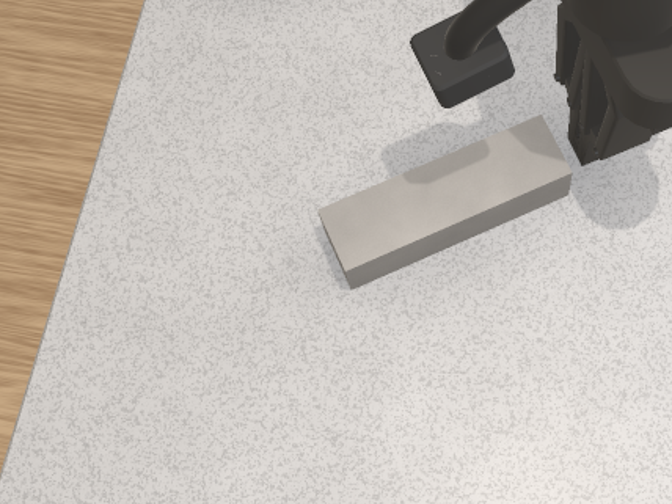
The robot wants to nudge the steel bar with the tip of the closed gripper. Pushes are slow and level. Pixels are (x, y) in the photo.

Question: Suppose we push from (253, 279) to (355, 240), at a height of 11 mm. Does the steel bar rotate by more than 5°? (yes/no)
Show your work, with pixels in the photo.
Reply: In the photo, it goes mostly right.
The center of mass is at (446, 202).
The push's line passes through the center of mass.
Pushing right, through the center of mass, slides it with almost no turn.
Answer: no
